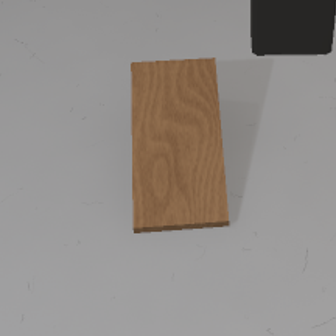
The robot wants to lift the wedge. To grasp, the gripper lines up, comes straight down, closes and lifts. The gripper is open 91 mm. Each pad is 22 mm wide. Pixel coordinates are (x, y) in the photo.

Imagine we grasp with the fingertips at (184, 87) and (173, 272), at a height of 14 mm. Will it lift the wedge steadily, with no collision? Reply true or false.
false
